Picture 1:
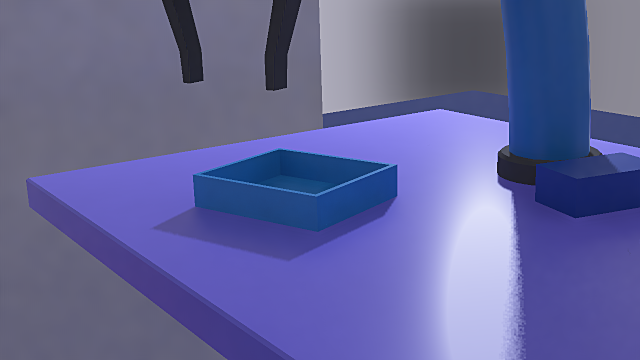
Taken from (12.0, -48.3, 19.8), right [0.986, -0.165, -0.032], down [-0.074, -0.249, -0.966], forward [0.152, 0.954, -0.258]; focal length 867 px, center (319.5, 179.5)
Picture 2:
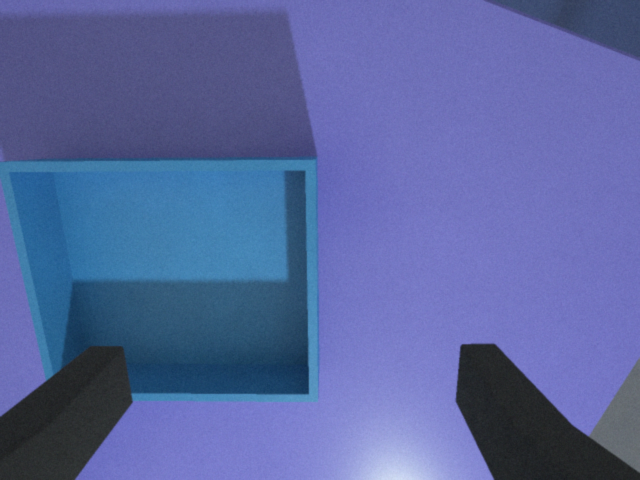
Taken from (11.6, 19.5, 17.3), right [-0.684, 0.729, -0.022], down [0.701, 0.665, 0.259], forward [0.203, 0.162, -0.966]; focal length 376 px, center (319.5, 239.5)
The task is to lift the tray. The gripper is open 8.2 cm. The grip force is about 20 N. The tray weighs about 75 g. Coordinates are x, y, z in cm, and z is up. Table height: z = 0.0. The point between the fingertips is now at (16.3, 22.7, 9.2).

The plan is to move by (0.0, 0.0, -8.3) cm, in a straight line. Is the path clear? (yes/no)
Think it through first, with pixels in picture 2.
Path of the gripper's tip: (291, 375) to (308, 266)
Height above the table: 9.2 cm to 0.9 cm
Nothing is in the way.
Answer: yes

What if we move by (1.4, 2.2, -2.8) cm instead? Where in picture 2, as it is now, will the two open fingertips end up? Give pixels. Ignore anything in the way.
(199, 391) and (442, 390)

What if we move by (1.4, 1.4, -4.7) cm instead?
(200, 345) and (413, 343)
